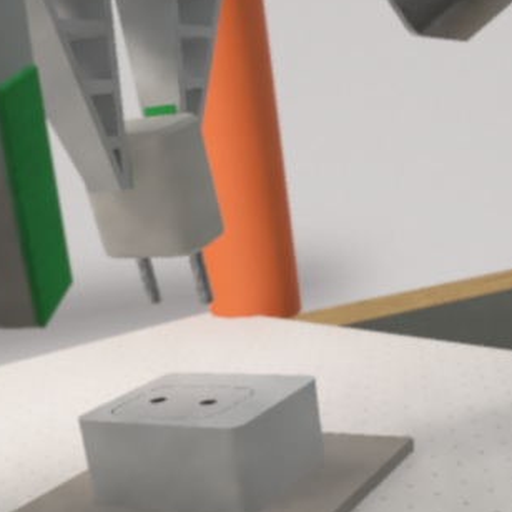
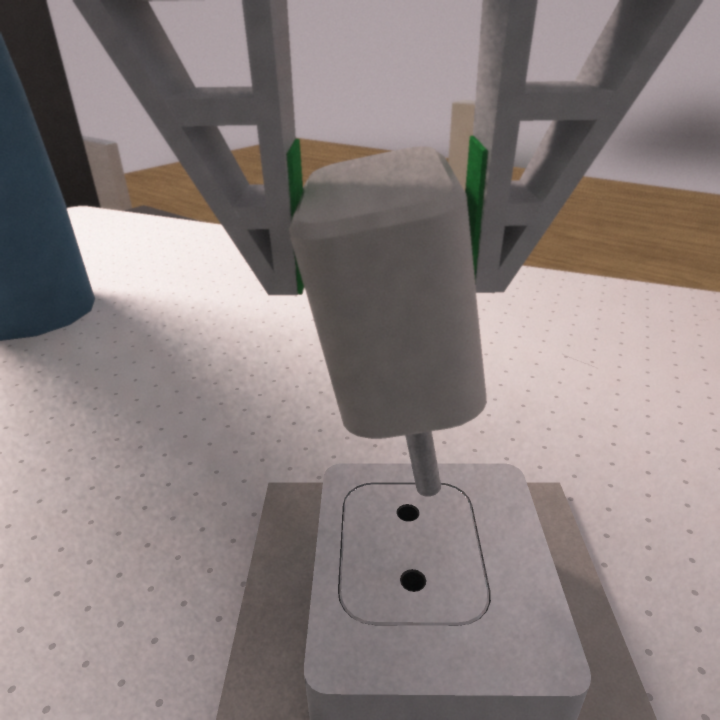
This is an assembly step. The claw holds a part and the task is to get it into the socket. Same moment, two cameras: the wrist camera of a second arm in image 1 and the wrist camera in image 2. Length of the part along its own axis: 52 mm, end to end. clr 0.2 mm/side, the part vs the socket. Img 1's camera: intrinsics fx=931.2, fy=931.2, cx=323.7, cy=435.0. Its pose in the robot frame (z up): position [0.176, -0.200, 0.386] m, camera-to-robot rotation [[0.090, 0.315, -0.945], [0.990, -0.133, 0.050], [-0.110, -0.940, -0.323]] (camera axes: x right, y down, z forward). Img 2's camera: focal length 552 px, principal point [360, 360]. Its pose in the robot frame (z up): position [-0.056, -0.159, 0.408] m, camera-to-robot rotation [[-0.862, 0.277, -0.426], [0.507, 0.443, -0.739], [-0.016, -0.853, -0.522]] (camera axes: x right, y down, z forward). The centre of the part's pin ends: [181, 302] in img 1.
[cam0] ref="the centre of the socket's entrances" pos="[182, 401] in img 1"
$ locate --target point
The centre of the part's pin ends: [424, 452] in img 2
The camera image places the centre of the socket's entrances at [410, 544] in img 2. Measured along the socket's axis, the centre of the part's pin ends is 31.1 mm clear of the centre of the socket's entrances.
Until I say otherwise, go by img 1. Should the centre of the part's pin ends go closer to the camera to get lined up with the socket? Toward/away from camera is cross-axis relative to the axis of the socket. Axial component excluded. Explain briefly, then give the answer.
Img 1: tip at [181, 302], socket at [182, 401]
Img 2: tip at [424, 452], socket at [410, 544]
Let g be the gap along the axis, d the offset away from img 1's camera, and s the offset to the right in img 1
s ≈ 4.3 mm
In img 1 it looks 29.5 mm out along the axis: 0.96 g + 0.27 d = 29.5
In img 2 it looks 1.8 mm across the axis (right is positive): 0.74 d + 0.67 s = 1.8
Solving: g = 31.1 mm, d = -1.5 mm
Answer: No
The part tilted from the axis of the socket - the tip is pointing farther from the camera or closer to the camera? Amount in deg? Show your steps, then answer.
If it were straight, the part would be seen about 80° from end-on
It's seen about 71° from end-on
Its top leans 80 - 71 = 9° closer to the camera, so its tip points farther from the camera
Answer: Farther, 9 degrees
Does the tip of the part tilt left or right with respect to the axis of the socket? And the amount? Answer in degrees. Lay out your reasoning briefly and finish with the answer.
Tip at [181, 302]
50 mm back along its center line: [136, 134]
If it were straight, that would be at [153, 129]
The difference has a component of 17.5 px left
At about 3.6 px/mm, that's 17.5 / 3.6 = 4.9 mm
Its top leans asin(4.9 / 50) = 6° that way, so its tip points right
Answer: Right, 6 degrees
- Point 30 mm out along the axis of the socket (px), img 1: [167, 307]
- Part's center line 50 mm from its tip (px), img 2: [375, 196]
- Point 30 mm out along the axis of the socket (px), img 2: [415, 442]
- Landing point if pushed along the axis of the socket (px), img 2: [417, 560]
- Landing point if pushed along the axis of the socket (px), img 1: [196, 400]
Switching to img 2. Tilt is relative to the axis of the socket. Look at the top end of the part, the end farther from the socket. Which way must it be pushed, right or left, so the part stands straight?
Right
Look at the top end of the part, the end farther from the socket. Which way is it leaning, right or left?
Left
